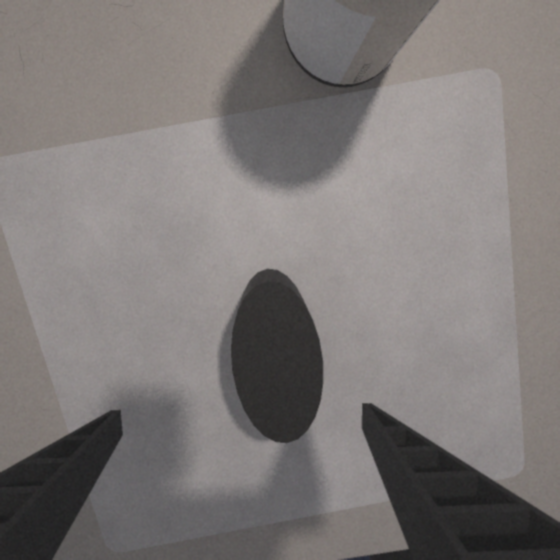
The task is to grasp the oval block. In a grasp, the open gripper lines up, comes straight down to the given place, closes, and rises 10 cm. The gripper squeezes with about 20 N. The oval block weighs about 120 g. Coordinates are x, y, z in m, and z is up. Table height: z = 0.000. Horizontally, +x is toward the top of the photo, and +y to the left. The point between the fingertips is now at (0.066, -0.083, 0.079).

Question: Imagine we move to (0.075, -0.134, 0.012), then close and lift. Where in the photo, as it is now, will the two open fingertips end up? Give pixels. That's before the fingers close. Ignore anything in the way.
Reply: (256, 340) and (415, 337)

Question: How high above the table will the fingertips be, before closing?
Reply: 0.012 m

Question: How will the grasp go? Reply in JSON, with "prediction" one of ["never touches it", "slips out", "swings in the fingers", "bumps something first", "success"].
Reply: {"prediction": "bumps something first"}

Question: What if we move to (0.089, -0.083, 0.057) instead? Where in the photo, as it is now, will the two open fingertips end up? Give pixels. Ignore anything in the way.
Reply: (138, 347) and (350, 343)

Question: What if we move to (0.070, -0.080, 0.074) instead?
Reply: (118, 406) and (351, 400)

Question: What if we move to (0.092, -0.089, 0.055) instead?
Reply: (151, 338) and (361, 334)

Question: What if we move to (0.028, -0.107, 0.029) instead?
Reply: (207, 431) and (376, 426)

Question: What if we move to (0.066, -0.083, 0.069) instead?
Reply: (132, 407) and (355, 401)

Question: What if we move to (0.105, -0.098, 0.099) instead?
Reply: (132, 345) and (426, 339)

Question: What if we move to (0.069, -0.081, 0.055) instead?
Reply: (136, 386) and (341, 381)
